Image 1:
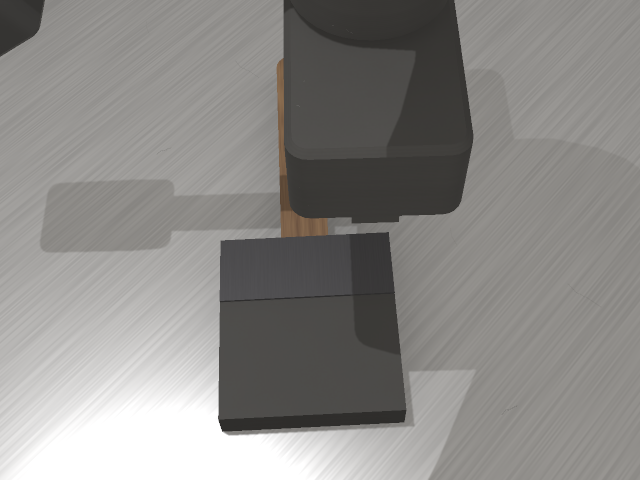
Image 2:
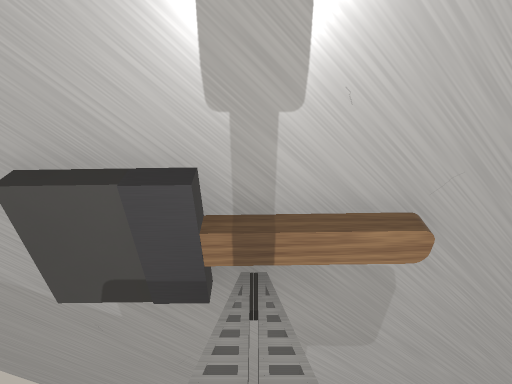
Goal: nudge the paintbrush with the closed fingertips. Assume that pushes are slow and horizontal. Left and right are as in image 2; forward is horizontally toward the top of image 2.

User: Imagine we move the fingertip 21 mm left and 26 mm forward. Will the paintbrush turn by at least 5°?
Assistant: Yes.
